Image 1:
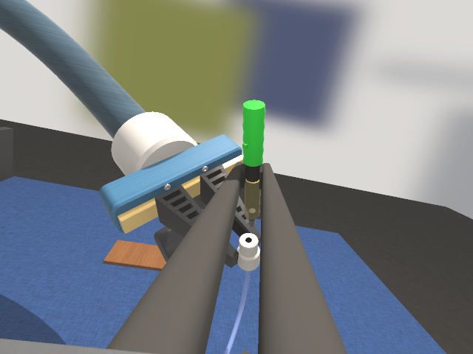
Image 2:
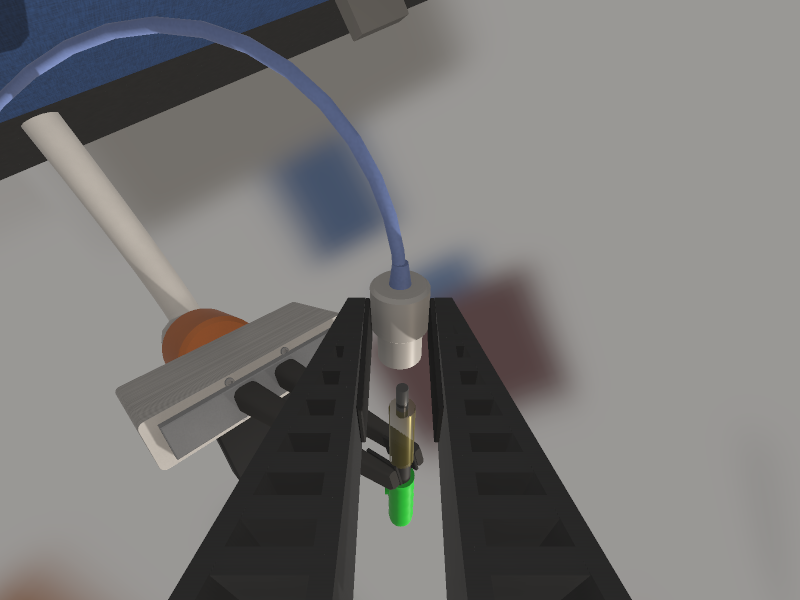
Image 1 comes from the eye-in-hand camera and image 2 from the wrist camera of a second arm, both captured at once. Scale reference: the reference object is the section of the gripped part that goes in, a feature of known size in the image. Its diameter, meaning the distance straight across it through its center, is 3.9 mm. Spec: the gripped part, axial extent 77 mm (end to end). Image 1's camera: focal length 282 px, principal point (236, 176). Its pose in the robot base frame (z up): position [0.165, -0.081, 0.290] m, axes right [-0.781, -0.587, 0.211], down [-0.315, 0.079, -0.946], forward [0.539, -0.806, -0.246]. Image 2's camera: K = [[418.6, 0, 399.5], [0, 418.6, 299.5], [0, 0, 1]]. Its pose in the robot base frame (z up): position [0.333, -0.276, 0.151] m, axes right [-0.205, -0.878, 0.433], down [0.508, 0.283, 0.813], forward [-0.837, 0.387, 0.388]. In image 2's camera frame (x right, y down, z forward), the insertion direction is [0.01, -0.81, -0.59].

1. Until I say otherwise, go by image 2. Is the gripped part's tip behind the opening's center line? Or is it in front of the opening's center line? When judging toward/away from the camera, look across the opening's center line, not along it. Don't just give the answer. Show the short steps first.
Image 2: tip at (402, 387), opening at (399, 354)
Image 1: tip at (251, 224), opening at (248, 240)
Let g be the gap along the axis, d the offset away from image 2's camera, and s the offset to the right in image 2
s ≈ 0.9 mm
In image 2 it looks 9.9 mm out along the axis: 0.73 g - 0.69 d = 9.9
In image 1 it looks 1.8 mm across the axis (right is positive): 0.68 d + 0.73 s = 1.8
Solving: g = 15.2 mm, d = 1.7 mm
Final answer: behind
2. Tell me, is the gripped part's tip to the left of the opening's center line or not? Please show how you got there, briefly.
Tip at (402, 387), opening at (399, 354)
Gap along the axis ≈ 15.3 mm
Pushed straight in, it lands at (402, 350)
Its miss has a component of 3.1 px to the right
Scale that way ≈ 3.54 px/mm
Offset = 3.1 / 3.54 = 0.9 mm
Final answer: no
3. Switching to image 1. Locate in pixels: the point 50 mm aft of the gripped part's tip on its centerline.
(253, 156)
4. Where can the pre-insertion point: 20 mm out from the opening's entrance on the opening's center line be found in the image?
(248, 218)
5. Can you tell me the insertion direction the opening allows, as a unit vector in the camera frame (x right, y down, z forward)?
[0.02, 0.77, 0.63]
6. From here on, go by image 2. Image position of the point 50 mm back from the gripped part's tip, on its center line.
(401, 478)
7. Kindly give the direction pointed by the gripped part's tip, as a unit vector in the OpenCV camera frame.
[0.01, -0.81, -0.59]
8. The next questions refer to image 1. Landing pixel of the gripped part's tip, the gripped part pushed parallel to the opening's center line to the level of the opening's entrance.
(251, 241)
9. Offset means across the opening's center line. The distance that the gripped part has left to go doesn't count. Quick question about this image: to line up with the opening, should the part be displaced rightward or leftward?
It should be displaced leftward.
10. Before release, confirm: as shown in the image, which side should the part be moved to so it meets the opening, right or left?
Left
